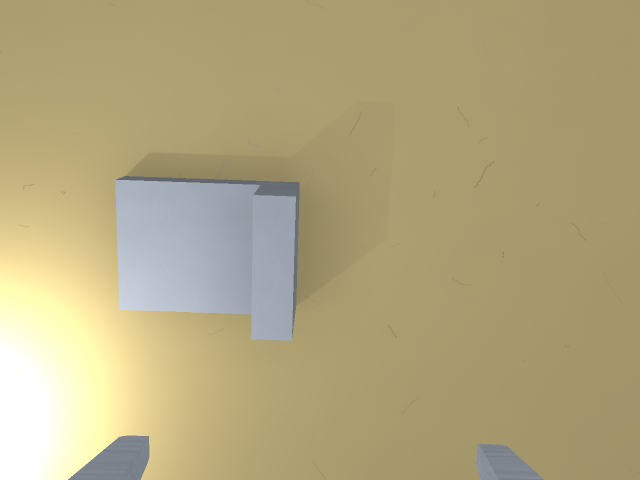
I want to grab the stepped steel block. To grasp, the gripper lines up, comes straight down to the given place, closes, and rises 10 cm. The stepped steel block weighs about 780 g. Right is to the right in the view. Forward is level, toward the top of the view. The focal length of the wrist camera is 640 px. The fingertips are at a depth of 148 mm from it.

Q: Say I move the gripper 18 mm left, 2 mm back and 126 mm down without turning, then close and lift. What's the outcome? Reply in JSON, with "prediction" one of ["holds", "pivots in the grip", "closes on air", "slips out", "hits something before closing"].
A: {"prediction": "holds"}
